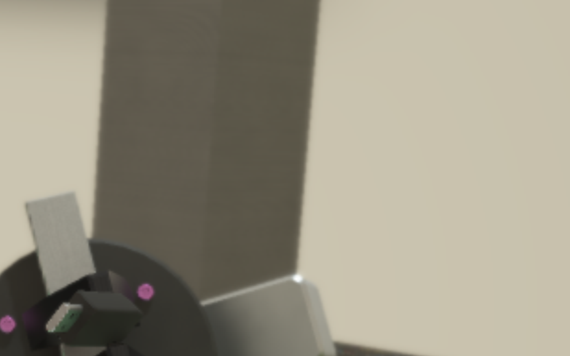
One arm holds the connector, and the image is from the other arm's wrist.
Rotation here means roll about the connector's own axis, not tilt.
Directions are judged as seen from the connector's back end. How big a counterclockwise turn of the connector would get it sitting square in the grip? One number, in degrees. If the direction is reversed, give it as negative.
31
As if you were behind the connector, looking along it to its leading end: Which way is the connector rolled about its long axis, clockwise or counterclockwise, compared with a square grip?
clockwise
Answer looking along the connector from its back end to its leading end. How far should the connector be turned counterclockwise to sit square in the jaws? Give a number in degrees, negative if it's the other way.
31
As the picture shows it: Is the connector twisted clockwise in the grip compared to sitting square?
no
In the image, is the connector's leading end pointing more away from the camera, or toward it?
toward
